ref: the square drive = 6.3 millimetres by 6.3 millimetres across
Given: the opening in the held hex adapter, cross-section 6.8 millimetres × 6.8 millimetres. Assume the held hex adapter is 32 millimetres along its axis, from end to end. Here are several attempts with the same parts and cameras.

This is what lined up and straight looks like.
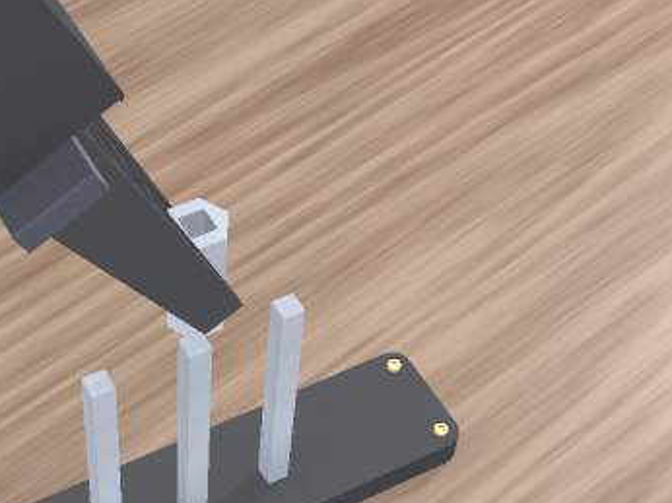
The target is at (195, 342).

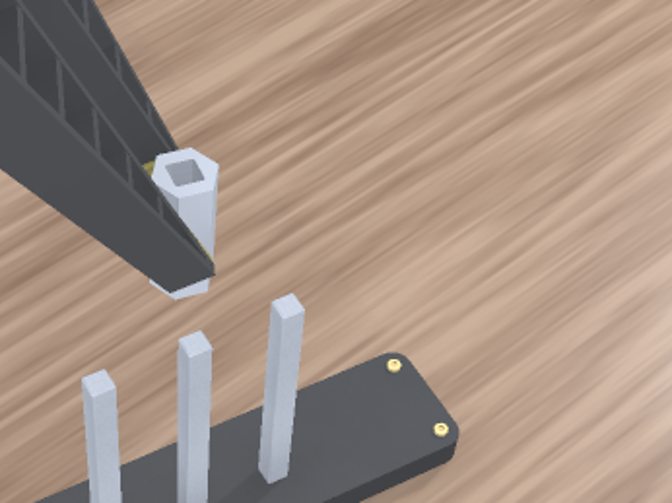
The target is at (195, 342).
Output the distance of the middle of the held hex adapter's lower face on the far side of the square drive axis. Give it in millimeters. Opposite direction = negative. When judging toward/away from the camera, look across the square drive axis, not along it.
-1.7

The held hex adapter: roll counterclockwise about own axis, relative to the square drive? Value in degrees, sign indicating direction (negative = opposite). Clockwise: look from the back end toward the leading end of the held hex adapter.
-7

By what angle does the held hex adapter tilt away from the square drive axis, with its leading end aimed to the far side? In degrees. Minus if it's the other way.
-2

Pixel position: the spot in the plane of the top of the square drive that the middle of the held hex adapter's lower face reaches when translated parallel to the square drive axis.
(180, 347)

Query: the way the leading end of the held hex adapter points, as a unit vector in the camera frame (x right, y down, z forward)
[-0.07, 0.58, 0.81]

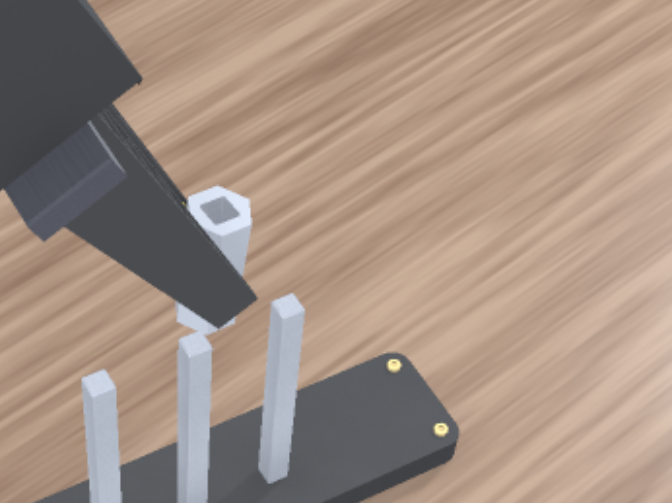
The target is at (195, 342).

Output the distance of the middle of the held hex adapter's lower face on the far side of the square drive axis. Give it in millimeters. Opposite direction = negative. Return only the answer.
-4.1

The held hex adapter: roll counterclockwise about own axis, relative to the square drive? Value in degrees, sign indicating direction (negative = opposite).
+5

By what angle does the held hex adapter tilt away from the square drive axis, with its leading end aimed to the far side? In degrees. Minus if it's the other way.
-3

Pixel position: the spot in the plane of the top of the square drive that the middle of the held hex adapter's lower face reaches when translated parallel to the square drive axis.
(203, 356)

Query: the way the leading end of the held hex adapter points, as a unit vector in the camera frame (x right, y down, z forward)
[-0.13, 0.60, 0.79]

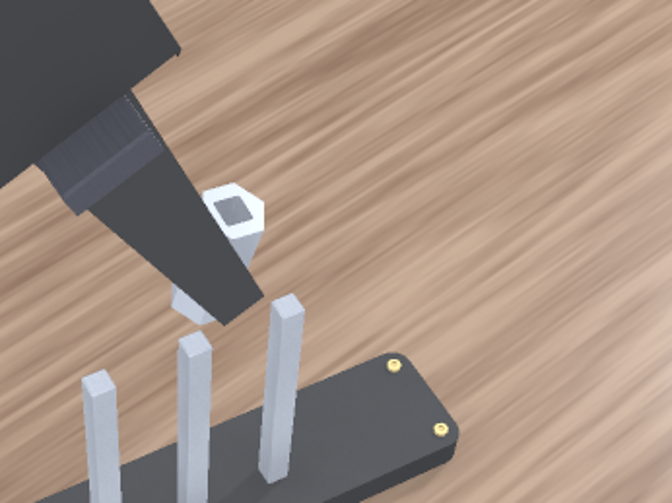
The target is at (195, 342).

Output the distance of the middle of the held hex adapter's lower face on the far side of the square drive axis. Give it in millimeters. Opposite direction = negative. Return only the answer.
-4.8

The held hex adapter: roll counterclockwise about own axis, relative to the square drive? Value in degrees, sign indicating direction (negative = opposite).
+1

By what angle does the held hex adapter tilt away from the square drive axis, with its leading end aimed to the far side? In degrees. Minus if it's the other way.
+3

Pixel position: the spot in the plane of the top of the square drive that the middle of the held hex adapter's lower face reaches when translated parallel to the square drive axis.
(198, 358)

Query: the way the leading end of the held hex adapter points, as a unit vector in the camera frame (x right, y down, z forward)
[-0.25, 0.49, 0.83]

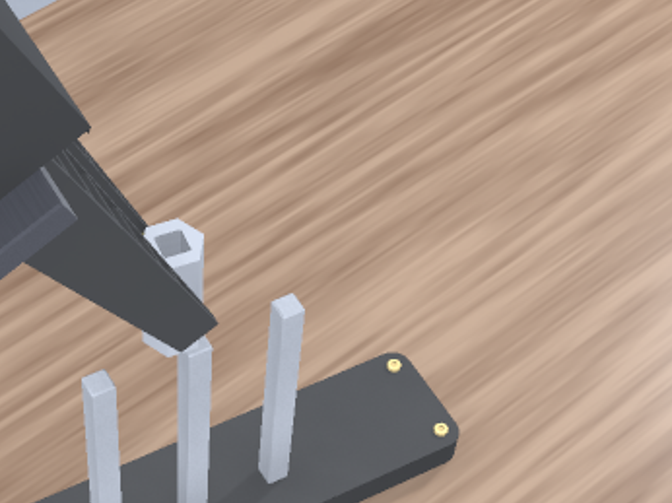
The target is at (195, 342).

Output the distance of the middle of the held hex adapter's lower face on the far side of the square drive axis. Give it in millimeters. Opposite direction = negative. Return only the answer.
+1.4

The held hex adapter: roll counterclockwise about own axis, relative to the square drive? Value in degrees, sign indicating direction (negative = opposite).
-6

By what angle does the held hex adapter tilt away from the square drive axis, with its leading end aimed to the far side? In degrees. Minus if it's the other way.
0

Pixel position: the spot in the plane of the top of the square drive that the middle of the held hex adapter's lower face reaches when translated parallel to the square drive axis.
(172, 337)

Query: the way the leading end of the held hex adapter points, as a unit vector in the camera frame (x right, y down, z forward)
[-0.05, 0.55, 0.83]

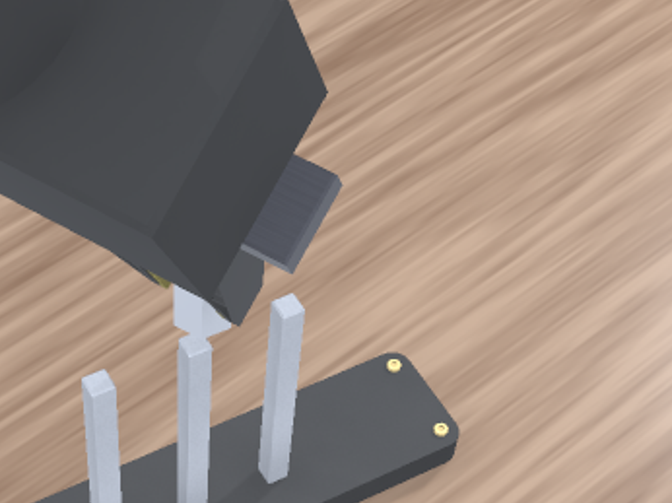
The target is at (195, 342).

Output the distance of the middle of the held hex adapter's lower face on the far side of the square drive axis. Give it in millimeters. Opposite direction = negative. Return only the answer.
+0.6

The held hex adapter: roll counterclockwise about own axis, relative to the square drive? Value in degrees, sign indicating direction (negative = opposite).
-1

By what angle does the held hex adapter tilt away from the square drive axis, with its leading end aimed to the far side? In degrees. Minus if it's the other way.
0

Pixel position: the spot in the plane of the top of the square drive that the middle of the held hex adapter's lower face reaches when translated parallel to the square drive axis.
(202, 340)

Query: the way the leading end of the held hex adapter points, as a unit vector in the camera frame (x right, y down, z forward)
[-0.05, 0.55, 0.83]

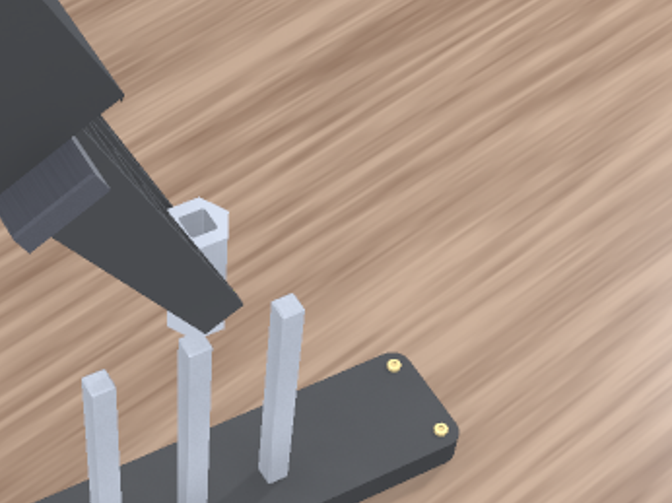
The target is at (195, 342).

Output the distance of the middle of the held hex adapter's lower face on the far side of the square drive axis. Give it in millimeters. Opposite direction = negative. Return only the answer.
0.0

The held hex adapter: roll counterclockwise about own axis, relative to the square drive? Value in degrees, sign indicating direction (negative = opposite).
0

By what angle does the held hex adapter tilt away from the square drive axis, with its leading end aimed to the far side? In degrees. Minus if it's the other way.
0

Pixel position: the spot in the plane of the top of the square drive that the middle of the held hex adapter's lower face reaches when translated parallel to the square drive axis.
(195, 342)

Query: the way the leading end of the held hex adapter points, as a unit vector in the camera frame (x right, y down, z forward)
[-0.05, 0.55, 0.83]

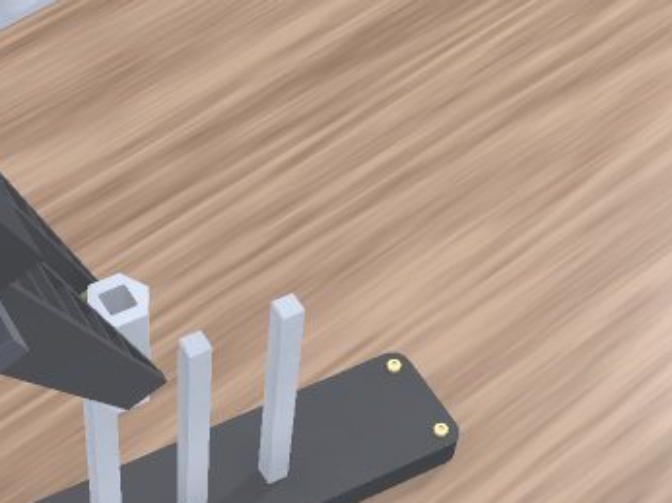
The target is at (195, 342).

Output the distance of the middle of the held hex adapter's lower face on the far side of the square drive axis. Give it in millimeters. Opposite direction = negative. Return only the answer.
-14.7

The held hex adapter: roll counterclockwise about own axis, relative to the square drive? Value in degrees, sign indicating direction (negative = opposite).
+1

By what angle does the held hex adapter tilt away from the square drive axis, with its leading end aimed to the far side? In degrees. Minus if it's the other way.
0

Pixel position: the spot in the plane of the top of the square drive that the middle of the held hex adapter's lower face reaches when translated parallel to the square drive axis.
(121, 392)

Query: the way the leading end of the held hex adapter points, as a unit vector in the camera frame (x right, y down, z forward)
[-0.05, 0.55, 0.83]
